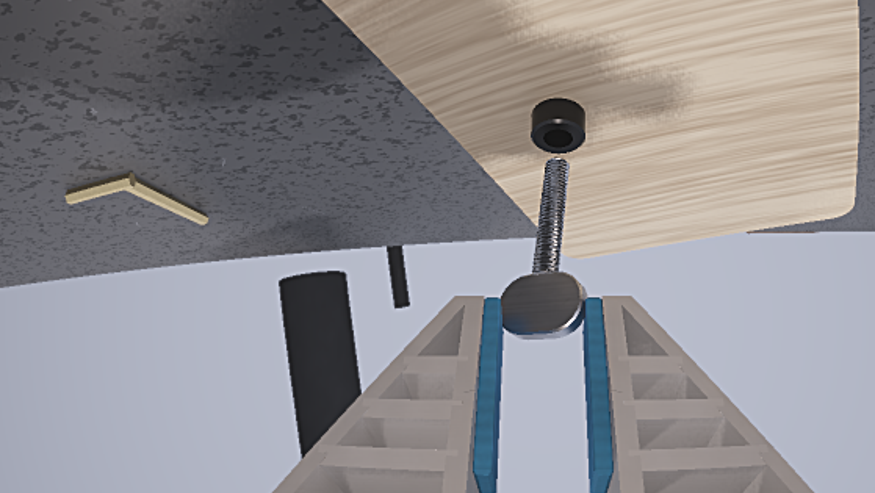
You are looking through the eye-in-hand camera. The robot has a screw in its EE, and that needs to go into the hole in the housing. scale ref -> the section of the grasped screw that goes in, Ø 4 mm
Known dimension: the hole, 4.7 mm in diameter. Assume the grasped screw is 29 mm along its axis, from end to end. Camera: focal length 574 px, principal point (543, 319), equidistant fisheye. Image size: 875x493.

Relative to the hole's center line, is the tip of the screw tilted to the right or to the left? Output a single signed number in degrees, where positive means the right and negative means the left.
+4
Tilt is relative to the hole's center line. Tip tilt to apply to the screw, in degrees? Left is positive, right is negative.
+4°
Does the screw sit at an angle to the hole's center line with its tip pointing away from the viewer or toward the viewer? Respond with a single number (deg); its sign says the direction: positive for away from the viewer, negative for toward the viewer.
-1
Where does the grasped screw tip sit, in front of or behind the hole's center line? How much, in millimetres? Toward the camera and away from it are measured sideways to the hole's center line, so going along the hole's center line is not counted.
Behind, 4 mm
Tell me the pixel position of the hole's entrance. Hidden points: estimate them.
(558, 138)
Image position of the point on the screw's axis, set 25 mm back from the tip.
(541, 308)
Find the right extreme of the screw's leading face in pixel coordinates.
(570, 165)
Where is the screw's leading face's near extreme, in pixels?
(557, 156)
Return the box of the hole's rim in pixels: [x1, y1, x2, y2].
[543, 129, 572, 147]
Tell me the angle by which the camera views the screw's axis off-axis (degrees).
54°
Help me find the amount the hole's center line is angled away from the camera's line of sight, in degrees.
51°
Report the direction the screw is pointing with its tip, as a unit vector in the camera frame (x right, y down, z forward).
[0.10, -0.93, 0.34]
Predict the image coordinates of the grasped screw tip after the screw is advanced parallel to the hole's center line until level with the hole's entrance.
(557, 152)
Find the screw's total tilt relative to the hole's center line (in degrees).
4°
